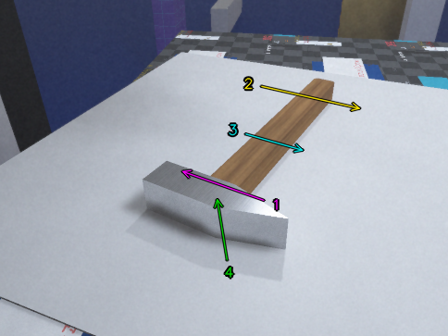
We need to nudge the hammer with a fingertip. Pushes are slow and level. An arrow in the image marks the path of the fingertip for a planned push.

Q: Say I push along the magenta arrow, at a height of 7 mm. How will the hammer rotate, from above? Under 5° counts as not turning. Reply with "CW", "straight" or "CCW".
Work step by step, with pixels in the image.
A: The push goes from (263, 200) to (183, 171).
In the image, it goes mostly left.
The center of mass is at (217, 190). Projected to the push's height, it's at (217, 197).
The push's line passes above the center of mass.
Pushing left, above the center of mass, turns it counterclockwise.
Answer: CCW
